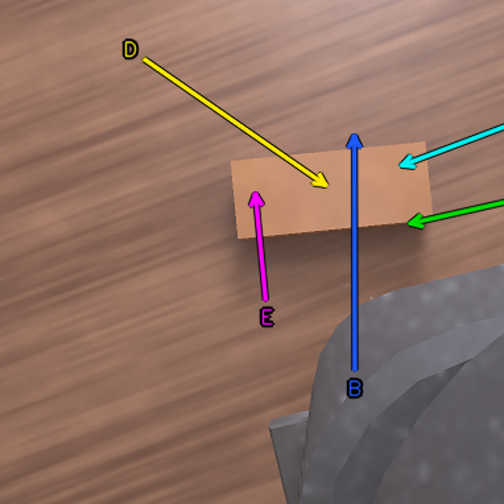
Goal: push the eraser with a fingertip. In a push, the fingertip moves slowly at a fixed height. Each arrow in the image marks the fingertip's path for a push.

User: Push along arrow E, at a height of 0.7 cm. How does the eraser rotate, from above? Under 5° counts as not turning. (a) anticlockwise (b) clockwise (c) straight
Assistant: b
